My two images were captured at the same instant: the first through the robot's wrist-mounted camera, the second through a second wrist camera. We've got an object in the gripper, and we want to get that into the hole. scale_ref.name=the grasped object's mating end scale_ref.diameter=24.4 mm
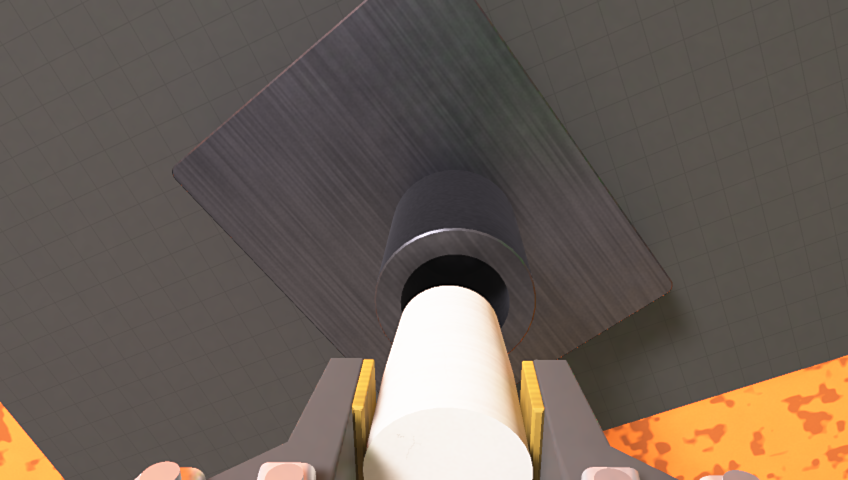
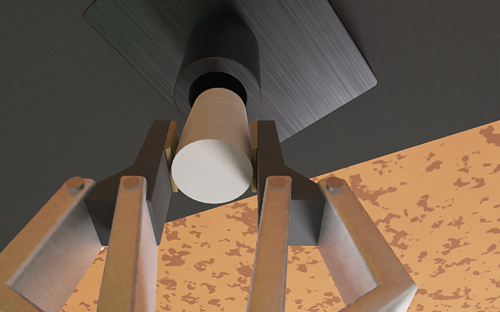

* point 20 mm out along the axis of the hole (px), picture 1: [455, 352]

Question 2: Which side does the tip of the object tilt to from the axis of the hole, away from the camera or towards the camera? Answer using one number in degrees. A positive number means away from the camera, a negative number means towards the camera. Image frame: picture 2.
3

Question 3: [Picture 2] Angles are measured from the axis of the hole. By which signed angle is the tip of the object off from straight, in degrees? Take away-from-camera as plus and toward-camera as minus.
+3°
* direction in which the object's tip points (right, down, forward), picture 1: [0.04, -0.42, 0.90]
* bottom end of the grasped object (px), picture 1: [449, 329]
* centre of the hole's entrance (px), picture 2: [217, 98]
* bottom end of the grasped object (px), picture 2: [219, 111]
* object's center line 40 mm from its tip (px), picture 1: [447, 473]
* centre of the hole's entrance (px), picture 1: [454, 304]
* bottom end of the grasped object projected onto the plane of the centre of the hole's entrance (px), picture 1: [449, 304]

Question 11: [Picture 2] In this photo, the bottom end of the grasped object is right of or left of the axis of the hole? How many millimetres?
right, 1.3 mm

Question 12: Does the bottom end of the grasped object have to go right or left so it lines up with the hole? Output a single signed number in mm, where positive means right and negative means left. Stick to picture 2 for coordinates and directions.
-1.3
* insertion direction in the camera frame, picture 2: [0.00, -0.62, 0.79]
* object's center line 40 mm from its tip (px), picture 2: [212, 173]
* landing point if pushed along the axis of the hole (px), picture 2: [220, 98]
